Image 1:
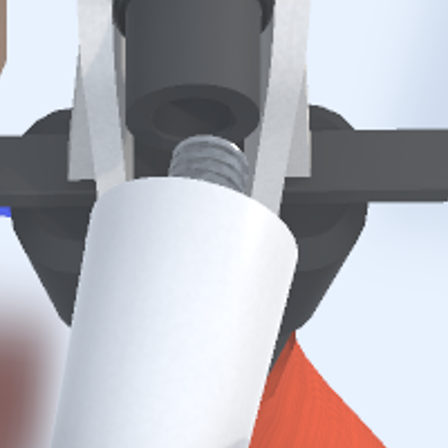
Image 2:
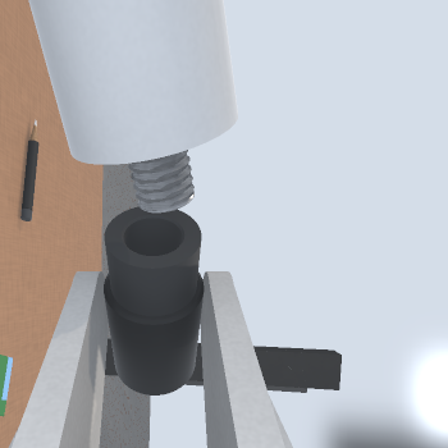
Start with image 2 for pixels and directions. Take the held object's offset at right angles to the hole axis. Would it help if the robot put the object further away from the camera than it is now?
No

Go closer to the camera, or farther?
Closer.

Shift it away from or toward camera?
Toward

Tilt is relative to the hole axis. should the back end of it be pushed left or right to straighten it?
right

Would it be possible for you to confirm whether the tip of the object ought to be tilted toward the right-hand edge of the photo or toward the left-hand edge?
It ought to be tilted toward the left-hand edge.

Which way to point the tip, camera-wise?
Away from the camera.

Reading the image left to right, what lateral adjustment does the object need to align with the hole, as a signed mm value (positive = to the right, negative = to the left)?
-2 mm

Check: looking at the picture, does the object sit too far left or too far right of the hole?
Too far right
